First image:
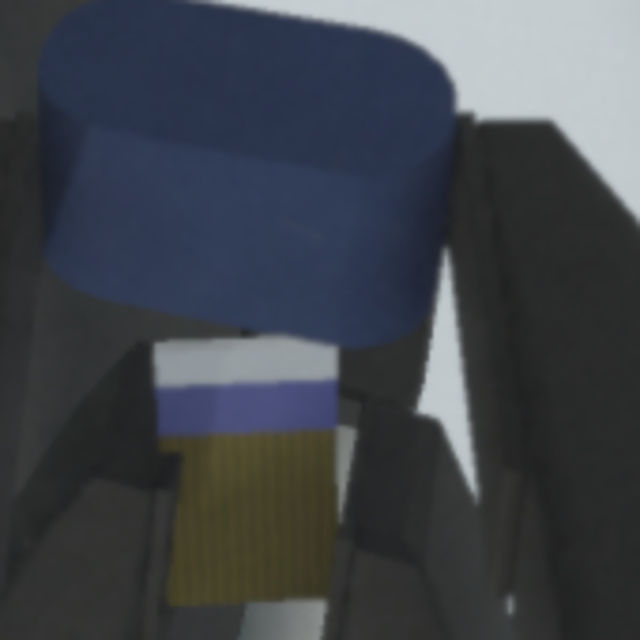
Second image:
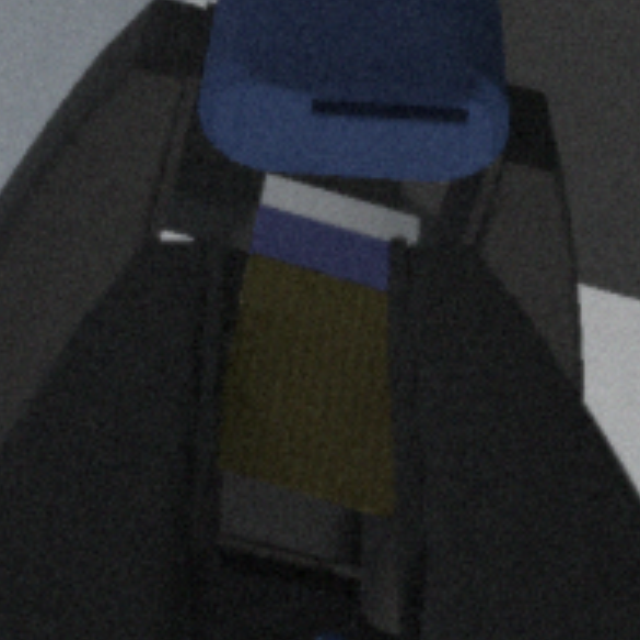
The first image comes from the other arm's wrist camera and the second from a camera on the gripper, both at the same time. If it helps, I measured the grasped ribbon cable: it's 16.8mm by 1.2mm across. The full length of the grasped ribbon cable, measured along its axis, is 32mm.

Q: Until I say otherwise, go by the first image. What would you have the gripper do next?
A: Swing the grasped ribbon cable's tail end 4° left, pivoting on its tip. Twist it 14° counterclockwise, as seen from its tail end. Shift the grasped ribbon cable 4.6 mm left and 1.8 mm away from the camera. Then push it straight in.
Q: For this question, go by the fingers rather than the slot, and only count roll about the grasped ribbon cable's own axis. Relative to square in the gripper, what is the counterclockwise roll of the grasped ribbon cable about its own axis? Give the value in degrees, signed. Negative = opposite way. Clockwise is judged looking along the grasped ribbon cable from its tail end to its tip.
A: -14
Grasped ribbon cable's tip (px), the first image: (245, 343)
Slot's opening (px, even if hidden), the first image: (200, 224)
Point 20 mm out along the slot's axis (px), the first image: (194, 391)
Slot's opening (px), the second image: (389, 113)
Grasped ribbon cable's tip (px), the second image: (341, 199)
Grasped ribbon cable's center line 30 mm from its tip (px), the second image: (303, 467)
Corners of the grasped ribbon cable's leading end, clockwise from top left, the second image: (267, 173), (419, 218), (415, 225), (264, 180)
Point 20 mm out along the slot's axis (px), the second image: (385, 260)
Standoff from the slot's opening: 11.9 mm
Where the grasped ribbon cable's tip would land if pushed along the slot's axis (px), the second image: (346, 115)
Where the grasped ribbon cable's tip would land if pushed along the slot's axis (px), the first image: (250, 241)
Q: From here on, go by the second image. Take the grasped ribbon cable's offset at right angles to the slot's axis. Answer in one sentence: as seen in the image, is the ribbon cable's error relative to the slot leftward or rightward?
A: Its error is leftward.
